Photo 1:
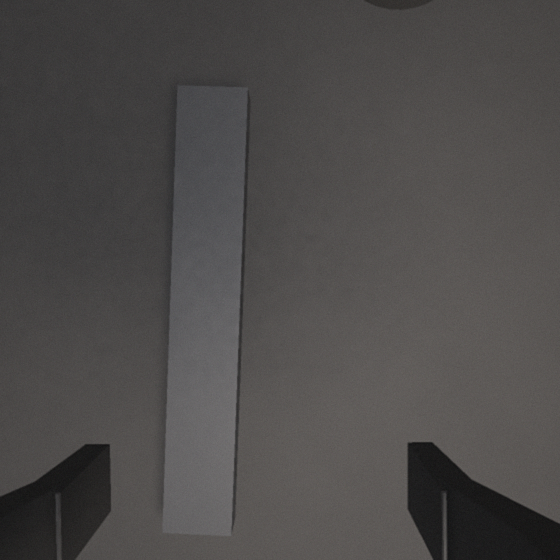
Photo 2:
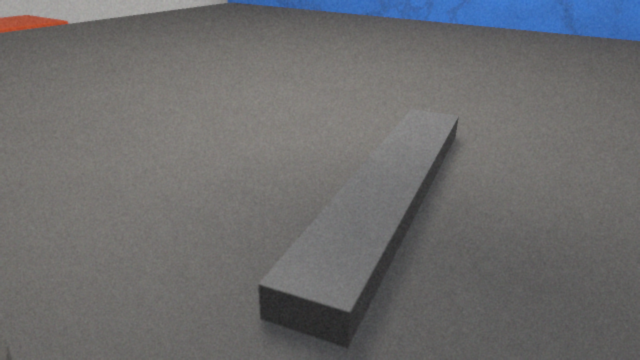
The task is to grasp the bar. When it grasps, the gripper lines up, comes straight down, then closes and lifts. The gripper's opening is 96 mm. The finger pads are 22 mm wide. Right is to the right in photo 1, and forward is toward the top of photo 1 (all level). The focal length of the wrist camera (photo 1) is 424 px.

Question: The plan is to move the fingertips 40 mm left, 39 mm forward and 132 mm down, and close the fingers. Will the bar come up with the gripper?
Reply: Yes

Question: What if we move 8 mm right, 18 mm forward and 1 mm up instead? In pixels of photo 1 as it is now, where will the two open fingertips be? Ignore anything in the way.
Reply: (134, 424) and (434, 422)

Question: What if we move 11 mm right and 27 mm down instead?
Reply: (168, 444) and (417, 443)

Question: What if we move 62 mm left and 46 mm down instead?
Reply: (14, 425) and (233, 424)

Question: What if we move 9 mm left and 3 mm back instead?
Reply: (83, 486) and (378, 485)

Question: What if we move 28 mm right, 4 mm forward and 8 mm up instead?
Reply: (191, 476) and (507, 474)

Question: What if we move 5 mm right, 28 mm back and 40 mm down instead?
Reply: (162, 496) and (391, 495)

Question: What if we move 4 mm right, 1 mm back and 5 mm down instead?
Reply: (130, 472) and (415, 471)
